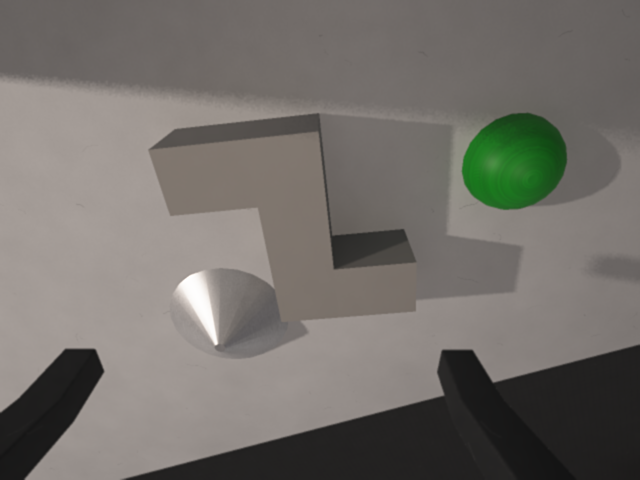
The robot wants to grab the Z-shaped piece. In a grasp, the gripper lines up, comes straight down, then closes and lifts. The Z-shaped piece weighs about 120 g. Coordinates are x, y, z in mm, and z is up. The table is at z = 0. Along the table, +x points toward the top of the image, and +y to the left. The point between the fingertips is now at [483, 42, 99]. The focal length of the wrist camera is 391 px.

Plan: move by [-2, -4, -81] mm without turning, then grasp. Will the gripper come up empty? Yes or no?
No

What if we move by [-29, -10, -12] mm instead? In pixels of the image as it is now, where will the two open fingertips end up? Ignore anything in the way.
[172, 395] and [446, 395]

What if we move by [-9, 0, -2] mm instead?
[112, 378] and [432, 379]

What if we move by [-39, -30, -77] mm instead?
[260, 296] and [447, 297]

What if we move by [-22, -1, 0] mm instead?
[125, 413] and [431, 414]
